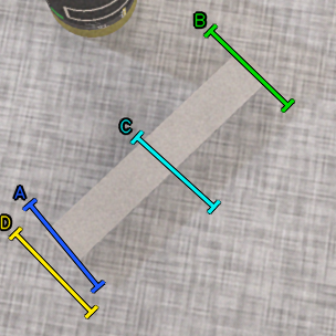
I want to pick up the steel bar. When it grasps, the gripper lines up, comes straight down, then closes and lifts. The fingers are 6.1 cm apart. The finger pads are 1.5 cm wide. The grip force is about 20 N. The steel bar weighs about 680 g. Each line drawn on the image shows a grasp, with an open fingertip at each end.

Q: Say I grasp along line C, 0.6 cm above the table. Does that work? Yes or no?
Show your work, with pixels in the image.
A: Open fingertips: (137, 137) and (213, 206)
Way in: clear.
The fingers overlap it by 1.8 cm from their tips.
Width at the pads: 2.3 cm
Once gripped, the pads press on it head-on.
Weight: about 680 g
Center of mass: (159, 156), 0.0 cm horizontally from the middle of where it's gripped
The pads can hold that.
Answer: Yes
